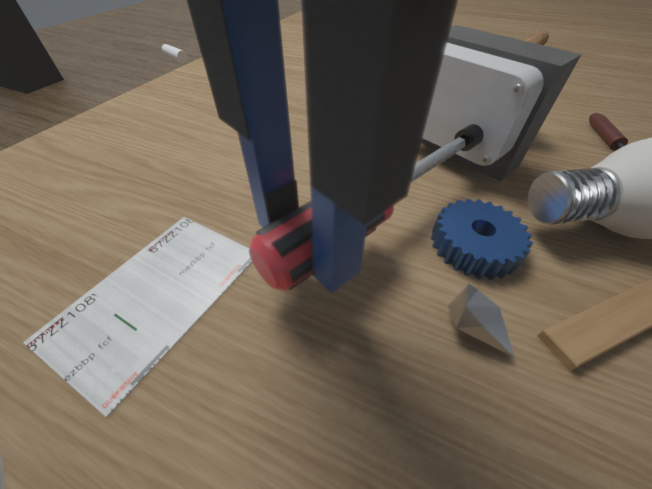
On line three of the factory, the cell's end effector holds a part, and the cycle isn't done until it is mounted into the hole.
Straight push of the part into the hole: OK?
Yes. It's lined up and straight, so slide it straight in.
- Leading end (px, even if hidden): (460, 143)
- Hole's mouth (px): (464, 140)
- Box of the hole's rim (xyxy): [458, 134, 469, 146]
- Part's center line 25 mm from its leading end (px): (433, 159)
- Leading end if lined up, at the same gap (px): (460, 143)
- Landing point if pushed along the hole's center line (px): (464, 140)
